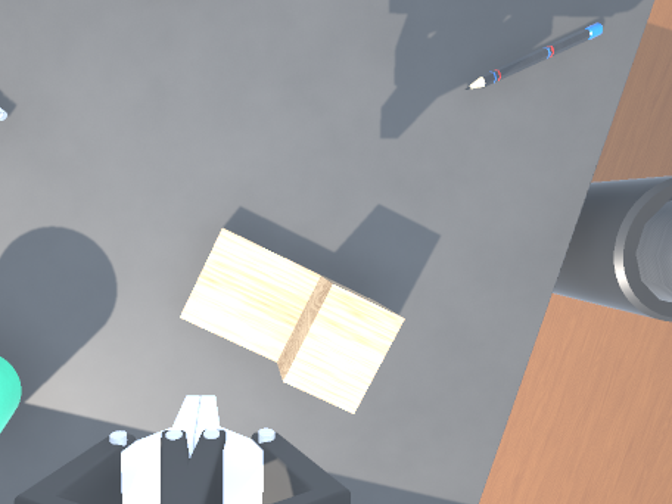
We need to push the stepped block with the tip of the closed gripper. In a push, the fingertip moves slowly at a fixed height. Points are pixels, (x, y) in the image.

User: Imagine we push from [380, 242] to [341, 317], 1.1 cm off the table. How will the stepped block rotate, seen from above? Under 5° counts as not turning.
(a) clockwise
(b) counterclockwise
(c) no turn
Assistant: a
